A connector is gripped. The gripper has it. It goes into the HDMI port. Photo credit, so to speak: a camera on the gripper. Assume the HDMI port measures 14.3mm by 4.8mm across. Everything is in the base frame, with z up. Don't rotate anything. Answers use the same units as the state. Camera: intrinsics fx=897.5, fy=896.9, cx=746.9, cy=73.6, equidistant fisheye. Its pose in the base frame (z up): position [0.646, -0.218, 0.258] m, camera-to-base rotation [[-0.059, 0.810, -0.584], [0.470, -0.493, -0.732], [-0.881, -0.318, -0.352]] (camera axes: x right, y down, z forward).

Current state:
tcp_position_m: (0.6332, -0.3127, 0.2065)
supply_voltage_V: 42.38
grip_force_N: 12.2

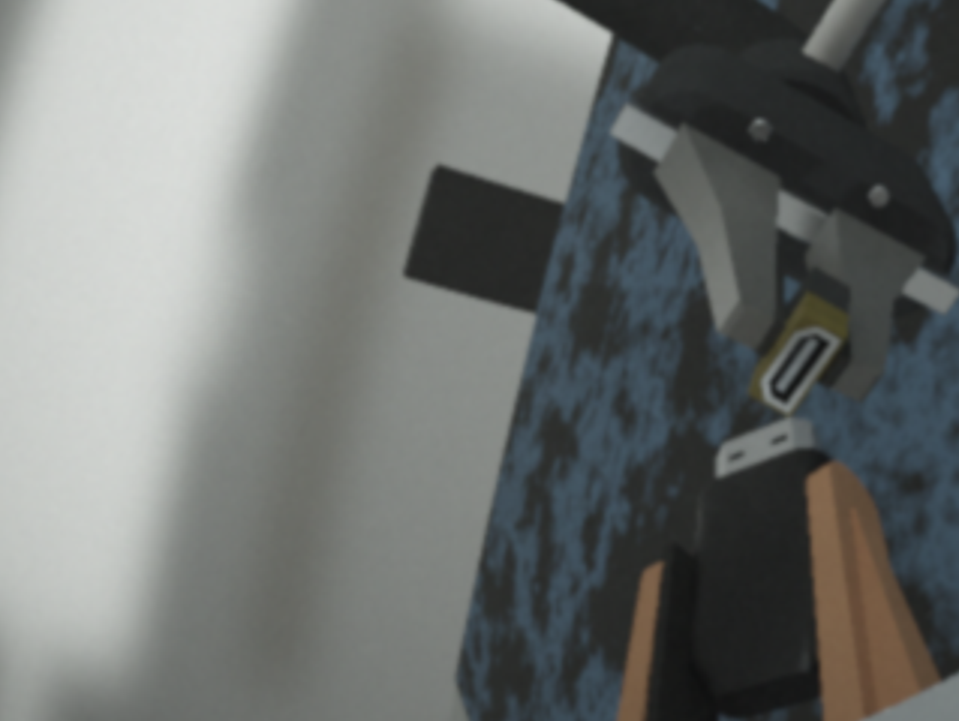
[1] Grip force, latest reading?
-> 12.2 N
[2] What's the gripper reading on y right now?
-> -0.3127 m
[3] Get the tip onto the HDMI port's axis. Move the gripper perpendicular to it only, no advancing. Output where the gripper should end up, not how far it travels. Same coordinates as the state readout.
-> (0.6352, -0.3134, 0.2042)
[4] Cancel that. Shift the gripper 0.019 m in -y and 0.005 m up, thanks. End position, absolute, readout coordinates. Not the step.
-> (0.6332, -0.3317, 0.2115)
